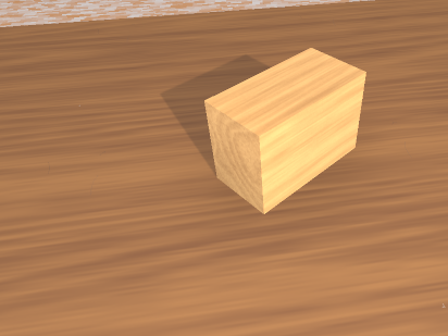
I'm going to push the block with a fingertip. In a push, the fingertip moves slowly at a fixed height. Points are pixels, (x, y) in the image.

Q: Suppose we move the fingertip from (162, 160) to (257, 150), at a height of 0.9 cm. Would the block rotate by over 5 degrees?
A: Yes
